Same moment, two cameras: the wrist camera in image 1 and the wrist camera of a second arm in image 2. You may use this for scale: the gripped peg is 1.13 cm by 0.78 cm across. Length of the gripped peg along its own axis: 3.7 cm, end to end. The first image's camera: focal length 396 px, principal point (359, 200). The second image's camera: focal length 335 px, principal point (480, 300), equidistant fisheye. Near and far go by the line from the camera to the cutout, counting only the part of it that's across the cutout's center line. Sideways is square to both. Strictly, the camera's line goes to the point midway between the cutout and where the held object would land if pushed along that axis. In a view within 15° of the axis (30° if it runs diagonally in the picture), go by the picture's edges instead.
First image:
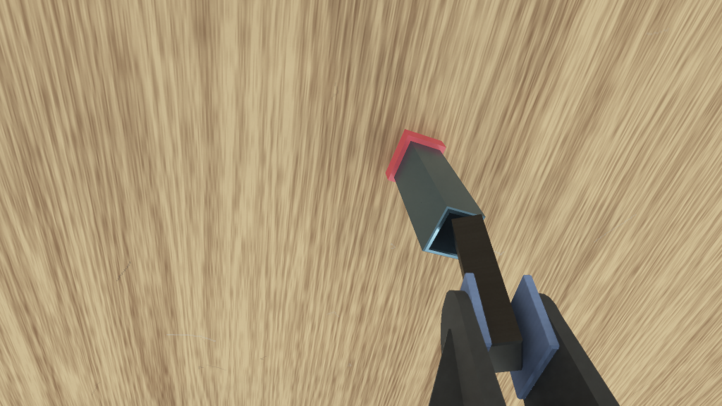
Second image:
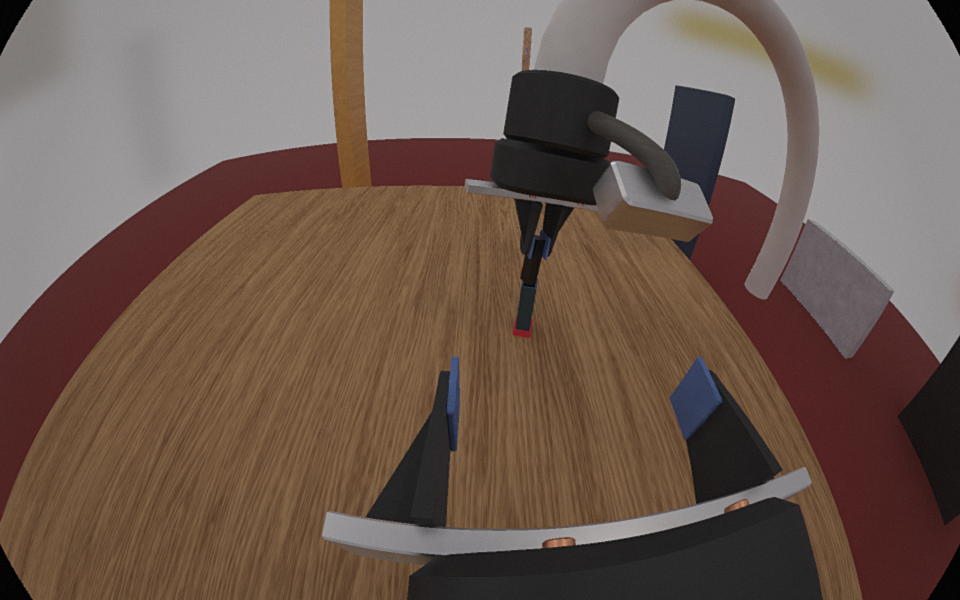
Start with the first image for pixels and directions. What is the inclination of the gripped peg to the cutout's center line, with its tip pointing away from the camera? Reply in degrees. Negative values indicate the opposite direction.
-4

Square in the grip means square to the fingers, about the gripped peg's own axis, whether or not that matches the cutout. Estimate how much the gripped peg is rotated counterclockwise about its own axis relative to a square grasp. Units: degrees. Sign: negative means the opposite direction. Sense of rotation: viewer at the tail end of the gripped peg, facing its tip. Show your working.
Across its tip, its midline runs from (453, 233) to (482, 228)
Square in the fingers, that would run from (453, 230) to (482, 231)
So it's rolled about 16° counterclockwise
Answer: +16

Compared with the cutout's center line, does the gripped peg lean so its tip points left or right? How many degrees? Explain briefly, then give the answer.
Tip at (467, 230)
30 mm back along its center line: (494, 329)
If it were straight, that would be at (517, 315)
The difference has a component of 26.4 px left
At about 4.86 px/mm, that's 26.4 / 4.86 = 5.4 mm
Its tail end leans asin(5.4 / 30) = 10° that way, so its tip points right
Answer: right, 10°

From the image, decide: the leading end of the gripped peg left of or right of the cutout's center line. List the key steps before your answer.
Tip at (467, 230), cutout at (453, 235)
Gap along the axis ≈ 2.2 mm
Pushed straight in, it lands at (465, 226)
Its miss has a component of 14.2 px right
Scale that way ≈ 3.67 px/mm
Offset = 14.2 / 3.67 = 3.9 mm
Answer: right

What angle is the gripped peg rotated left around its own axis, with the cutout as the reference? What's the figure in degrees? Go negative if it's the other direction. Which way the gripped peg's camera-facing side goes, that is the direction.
+35

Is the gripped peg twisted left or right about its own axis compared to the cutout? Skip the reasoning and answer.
left

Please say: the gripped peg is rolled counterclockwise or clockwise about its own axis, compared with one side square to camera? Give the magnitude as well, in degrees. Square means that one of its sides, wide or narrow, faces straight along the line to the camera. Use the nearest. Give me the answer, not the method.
clockwise, 6°

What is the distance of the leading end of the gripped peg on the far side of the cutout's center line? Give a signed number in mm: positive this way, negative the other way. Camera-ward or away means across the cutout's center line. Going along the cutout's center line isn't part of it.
-1.0

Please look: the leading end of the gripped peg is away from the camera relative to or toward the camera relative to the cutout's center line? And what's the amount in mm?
toward, 1.0 mm
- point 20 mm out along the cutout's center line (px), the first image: (480, 285)
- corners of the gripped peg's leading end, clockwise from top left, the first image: (451, 218), (481, 213), (483, 242), (455, 247)
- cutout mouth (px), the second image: (529, 281)
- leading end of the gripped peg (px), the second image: (527, 281)
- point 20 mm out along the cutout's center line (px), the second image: (532, 260)
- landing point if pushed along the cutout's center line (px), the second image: (527, 284)

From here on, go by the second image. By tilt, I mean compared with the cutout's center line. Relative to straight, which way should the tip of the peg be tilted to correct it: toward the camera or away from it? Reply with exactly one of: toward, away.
away
